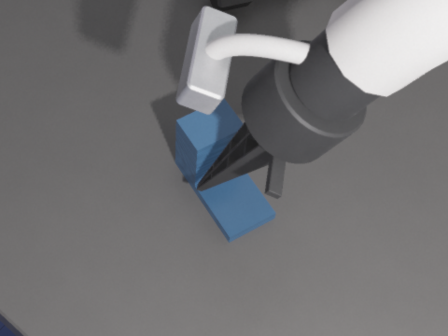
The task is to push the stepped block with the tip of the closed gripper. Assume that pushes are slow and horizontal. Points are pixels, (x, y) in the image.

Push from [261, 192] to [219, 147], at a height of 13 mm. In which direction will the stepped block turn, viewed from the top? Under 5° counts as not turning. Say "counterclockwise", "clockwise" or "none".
counterclockwise
